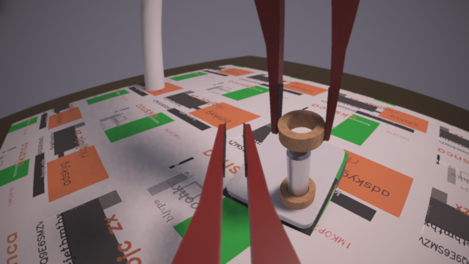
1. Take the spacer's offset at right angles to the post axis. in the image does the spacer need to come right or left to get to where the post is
left
